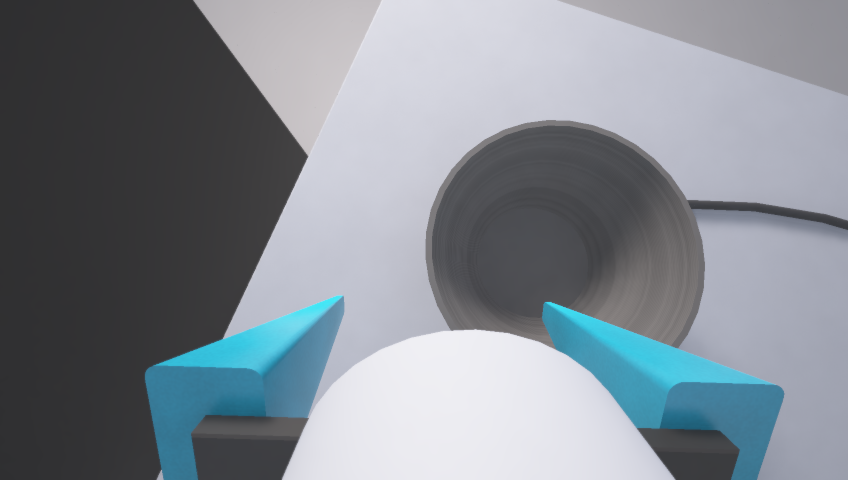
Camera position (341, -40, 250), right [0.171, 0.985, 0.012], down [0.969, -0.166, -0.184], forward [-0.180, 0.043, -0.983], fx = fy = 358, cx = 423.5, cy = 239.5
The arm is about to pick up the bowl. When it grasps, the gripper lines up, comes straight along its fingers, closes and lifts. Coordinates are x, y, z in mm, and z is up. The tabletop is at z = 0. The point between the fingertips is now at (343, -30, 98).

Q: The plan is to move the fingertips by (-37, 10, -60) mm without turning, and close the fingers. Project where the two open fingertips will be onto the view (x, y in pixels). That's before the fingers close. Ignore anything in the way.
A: (373, 239) and (511, 244)

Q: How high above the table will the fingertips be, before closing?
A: 39 mm

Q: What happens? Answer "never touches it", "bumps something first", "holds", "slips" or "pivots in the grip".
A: pivots in the grip
